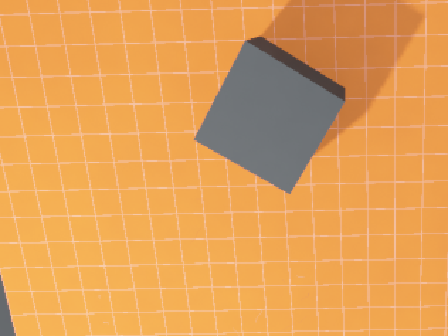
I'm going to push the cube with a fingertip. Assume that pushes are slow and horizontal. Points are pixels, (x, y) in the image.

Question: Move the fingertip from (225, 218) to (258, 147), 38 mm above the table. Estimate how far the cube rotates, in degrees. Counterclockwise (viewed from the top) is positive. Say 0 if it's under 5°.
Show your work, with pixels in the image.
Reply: In the image, it goes mostly up.
The center of mass is at (274, 112).
The push's line passes through the center of mass.
Pushing up, through the center of mass, slides it with almost no turn.
Answer: 0
